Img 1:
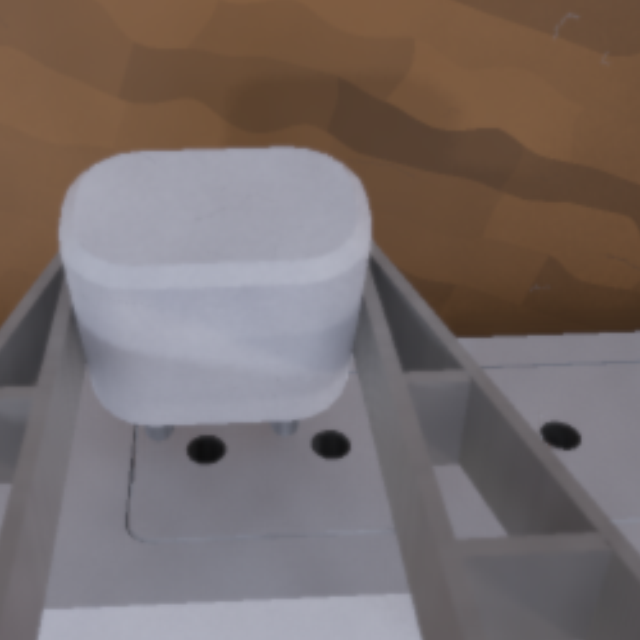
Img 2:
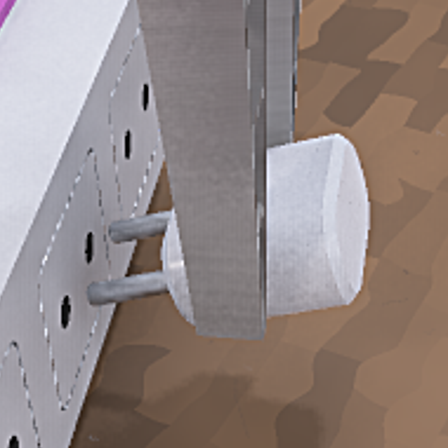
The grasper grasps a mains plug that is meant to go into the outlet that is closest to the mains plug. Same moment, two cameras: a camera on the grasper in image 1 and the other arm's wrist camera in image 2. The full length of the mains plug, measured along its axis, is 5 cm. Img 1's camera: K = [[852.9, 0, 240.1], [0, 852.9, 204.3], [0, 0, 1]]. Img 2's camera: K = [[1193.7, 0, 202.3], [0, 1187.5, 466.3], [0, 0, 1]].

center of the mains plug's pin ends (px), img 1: (222, 427)
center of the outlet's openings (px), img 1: (268, 446)
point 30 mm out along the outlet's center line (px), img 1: (269, 284)
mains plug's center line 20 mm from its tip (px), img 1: (220, 353)
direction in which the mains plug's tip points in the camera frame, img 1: [0.00, 0.69, 0.73]
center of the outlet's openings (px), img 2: (77, 279)
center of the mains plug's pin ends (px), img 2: (101, 263)
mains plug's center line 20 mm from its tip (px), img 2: (198, 245)
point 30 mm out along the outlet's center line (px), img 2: (236, 290)
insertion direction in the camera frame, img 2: [-0.98, -0.09, 0.15]
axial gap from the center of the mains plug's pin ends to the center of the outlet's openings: 2.8 mm
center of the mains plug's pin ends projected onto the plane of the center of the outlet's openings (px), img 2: (87, 262)
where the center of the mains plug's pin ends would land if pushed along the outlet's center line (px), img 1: (222, 440)

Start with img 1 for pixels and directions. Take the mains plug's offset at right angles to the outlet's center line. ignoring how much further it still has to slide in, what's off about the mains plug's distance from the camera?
it's too far

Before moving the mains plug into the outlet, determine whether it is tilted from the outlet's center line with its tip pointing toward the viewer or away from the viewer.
away

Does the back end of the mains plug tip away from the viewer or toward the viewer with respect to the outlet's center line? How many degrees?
toward, 17°

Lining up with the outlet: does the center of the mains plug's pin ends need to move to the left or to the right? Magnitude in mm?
right, 7.1 mm
